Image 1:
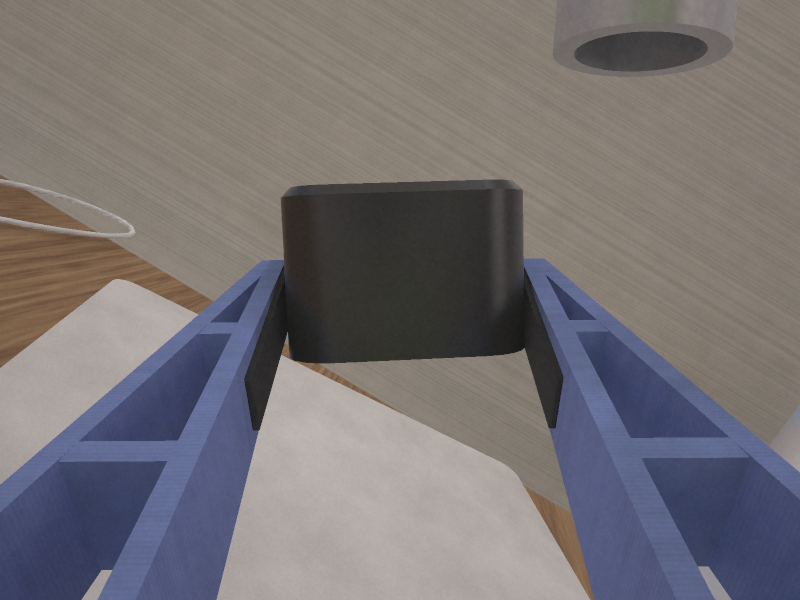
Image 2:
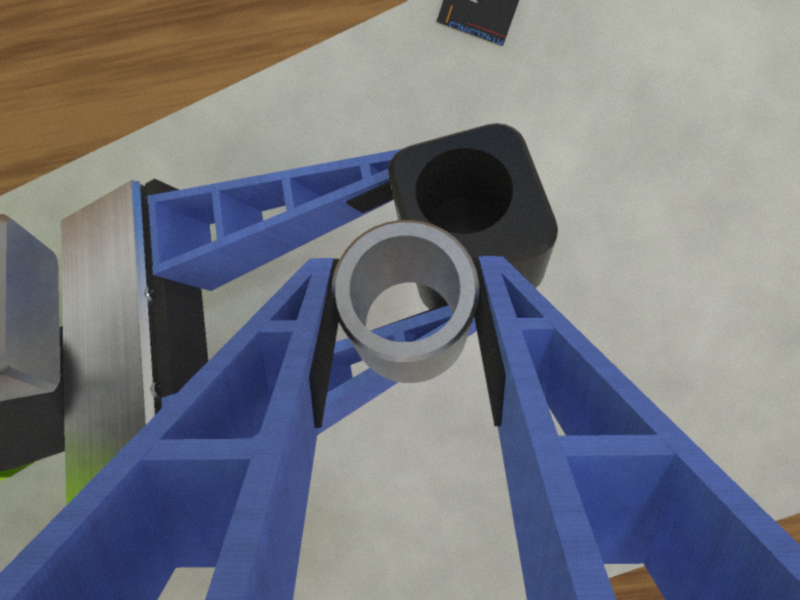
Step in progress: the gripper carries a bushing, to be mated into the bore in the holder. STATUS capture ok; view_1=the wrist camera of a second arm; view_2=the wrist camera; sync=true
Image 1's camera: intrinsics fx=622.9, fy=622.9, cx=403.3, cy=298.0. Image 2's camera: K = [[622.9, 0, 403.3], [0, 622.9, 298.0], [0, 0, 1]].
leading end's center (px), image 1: [638, 53]
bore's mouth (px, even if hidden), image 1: [387, 188]
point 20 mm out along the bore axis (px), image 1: [383, 74]
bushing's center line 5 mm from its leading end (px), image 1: [641, 17]
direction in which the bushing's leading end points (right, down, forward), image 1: [-0.06, 0.99, 0.08]
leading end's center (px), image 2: [409, 324]
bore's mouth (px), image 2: [463, 189]
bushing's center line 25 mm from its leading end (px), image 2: [405, 293]
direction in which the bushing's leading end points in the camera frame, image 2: [0.04, 0.25, 0.97]
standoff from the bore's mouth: 16.9 mm
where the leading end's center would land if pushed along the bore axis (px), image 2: [415, 346]
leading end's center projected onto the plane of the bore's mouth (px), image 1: [637, 171]
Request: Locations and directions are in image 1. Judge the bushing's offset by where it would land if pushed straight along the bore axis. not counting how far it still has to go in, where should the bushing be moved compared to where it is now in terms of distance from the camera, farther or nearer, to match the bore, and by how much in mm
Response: farther, 14.1 mm
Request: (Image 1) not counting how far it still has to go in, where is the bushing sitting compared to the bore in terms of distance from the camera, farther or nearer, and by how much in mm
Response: nearer, 14.1 mm
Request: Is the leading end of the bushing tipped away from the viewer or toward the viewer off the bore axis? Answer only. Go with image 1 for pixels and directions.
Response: toward
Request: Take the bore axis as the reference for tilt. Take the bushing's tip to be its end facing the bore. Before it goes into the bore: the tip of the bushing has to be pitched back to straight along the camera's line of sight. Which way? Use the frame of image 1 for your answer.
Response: Away from the lens
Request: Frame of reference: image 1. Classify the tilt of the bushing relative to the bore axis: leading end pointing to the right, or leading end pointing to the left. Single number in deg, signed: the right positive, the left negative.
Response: -5.2
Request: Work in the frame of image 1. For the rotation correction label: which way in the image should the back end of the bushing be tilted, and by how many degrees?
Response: Left, 5.2°
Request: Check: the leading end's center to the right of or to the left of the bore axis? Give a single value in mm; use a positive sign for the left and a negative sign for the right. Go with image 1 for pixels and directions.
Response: -40.2
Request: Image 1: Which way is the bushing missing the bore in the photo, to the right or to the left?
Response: It's missing it to the right.
